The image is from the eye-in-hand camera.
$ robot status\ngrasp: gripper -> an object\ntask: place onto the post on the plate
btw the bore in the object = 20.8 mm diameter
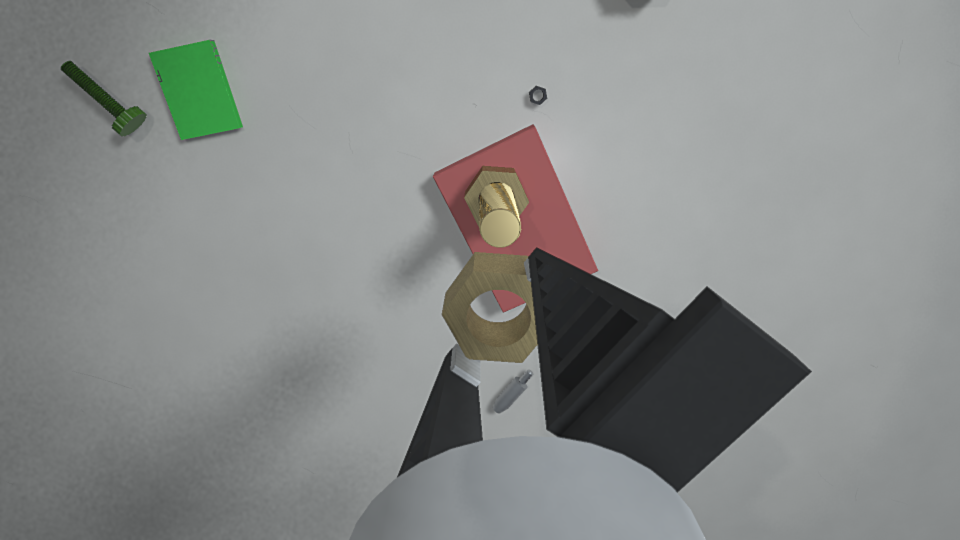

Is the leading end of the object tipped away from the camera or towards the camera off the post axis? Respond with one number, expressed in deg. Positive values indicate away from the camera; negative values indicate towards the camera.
-2.4

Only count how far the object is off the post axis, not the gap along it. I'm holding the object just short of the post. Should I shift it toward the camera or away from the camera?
I should shift it toward the camera.
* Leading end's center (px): (498, 296)
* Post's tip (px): (500, 228)
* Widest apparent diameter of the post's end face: 39 px
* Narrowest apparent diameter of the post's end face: 37 px
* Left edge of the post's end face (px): (481, 230)
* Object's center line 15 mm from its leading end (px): (498, 316)
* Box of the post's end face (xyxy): [481, 209, 519, 246]
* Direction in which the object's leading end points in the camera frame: [0.02, -0.39, 0.92]
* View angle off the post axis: 16.4°
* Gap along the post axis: 71.4 mm
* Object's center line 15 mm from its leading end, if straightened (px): (499, 314)
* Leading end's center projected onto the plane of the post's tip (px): (493, 236)
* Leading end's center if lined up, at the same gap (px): (507, 286)
